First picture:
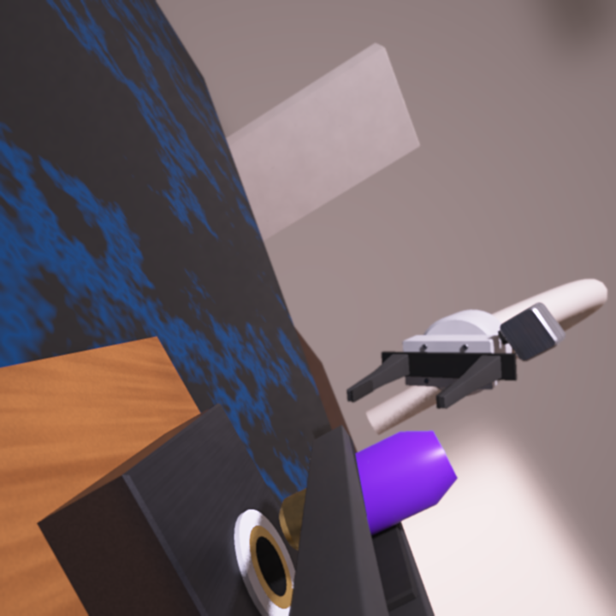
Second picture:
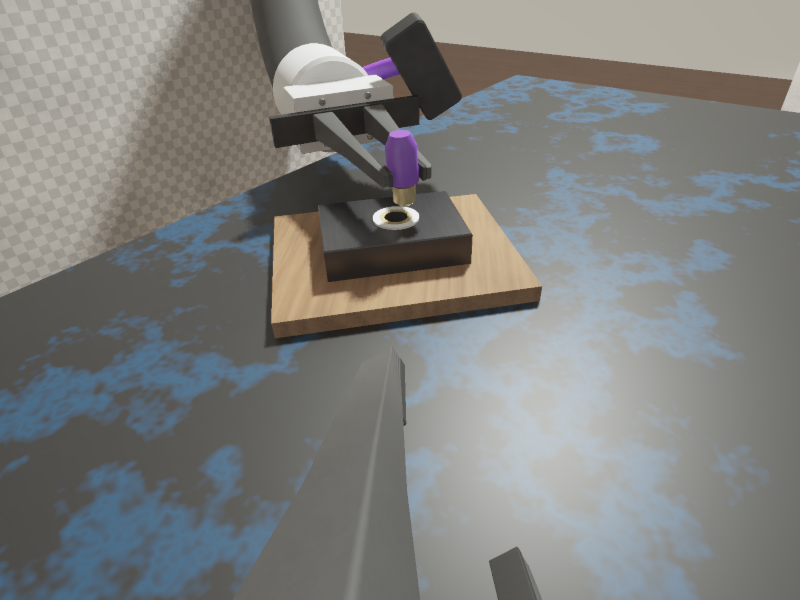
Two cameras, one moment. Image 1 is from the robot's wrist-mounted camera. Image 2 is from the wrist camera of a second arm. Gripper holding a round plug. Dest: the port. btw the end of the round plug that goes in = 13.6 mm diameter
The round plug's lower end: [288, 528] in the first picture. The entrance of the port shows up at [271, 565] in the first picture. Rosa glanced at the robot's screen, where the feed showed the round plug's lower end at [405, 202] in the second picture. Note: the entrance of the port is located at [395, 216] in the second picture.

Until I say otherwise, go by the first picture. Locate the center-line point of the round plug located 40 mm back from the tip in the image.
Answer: [439, 457]

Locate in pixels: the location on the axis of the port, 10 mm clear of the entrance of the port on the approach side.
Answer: [306, 547]

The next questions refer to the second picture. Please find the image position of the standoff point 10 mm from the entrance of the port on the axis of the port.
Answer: [395, 201]

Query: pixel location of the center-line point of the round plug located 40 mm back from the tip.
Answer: [400, 136]

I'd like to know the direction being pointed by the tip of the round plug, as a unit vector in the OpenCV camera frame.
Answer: [0.07, 0.80, 0.60]

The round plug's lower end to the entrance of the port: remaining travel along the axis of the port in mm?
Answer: 8.4 mm

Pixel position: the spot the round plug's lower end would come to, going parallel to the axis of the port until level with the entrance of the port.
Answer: [405, 215]

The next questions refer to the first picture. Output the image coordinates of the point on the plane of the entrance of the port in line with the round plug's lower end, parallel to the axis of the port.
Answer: [259, 544]

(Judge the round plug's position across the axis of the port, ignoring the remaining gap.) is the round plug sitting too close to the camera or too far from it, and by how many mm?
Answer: too close to the camera, 2.2 mm

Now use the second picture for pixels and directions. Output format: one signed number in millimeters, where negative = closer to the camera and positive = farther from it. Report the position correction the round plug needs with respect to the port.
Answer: -1.1

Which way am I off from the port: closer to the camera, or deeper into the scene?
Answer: Deeper into the scene.

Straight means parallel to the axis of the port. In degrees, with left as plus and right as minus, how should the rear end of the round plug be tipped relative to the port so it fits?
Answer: -2°

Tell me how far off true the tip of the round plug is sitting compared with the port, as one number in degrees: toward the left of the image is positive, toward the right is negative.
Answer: -2°
